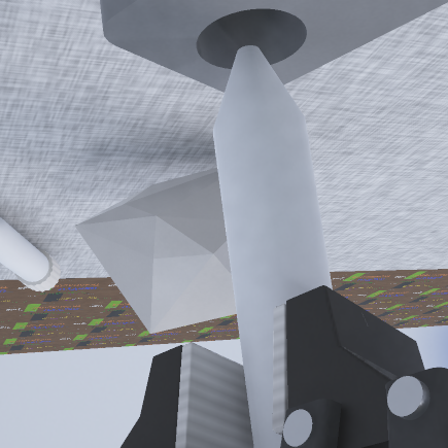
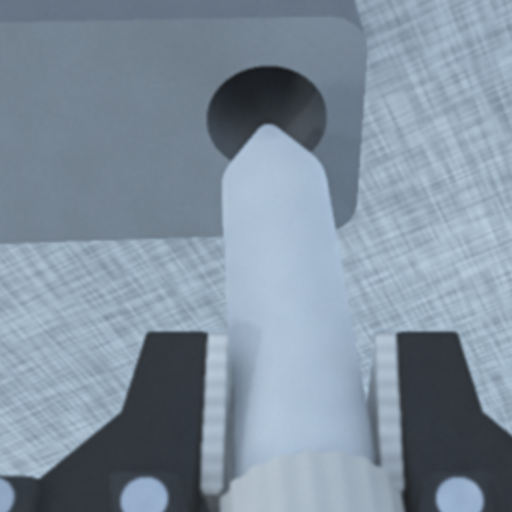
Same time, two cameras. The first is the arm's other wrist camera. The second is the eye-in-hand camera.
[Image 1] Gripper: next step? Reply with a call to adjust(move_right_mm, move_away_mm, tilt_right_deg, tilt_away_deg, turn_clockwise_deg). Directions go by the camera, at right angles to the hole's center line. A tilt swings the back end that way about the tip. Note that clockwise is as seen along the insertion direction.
adjust(0.8, 1.0, 0, 0, 0)
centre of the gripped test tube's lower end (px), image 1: (248, 51)
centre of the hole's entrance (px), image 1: (251, 41)
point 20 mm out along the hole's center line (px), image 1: (268, 150)
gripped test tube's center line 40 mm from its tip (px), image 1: (281, 280)
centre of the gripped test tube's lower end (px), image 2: (268, 135)
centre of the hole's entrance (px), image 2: (267, 120)
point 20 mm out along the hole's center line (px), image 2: (274, 194)
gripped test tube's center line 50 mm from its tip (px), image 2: (293, 363)
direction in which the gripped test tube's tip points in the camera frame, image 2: [-0.09, -0.67, 0.74]
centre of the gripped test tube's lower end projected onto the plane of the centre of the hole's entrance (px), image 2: (267, 127)
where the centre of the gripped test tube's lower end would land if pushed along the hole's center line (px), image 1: (246, 38)
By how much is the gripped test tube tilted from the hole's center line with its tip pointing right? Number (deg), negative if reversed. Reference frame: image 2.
-0.2
